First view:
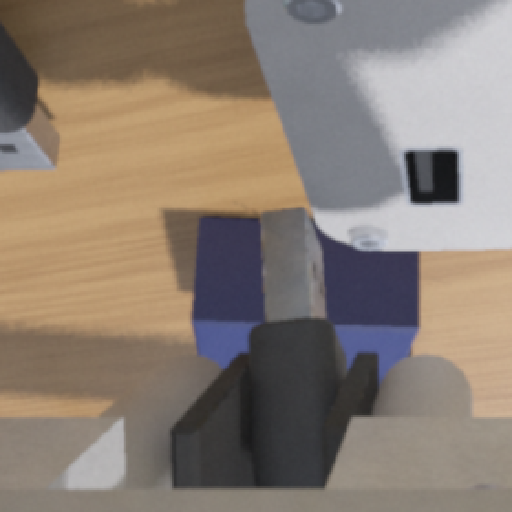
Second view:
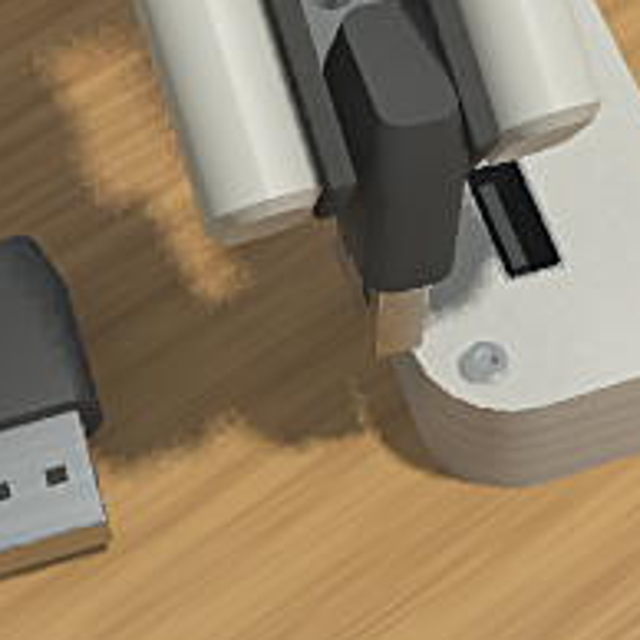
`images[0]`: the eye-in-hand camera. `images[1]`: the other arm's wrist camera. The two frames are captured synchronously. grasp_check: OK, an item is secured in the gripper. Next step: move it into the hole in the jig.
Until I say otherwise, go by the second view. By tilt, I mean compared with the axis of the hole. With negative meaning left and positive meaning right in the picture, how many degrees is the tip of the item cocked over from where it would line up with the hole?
-6°
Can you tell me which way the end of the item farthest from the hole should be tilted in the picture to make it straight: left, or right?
Left
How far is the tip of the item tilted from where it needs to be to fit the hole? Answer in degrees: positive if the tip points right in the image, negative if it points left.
-6°
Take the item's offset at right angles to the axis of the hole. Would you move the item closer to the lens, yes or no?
No
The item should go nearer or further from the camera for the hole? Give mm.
Further, 10.1 mm.
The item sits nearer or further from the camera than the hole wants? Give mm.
Nearer, 10.1 mm.
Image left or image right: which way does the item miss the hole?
Image left
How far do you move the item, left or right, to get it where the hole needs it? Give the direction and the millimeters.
12.4 mm right
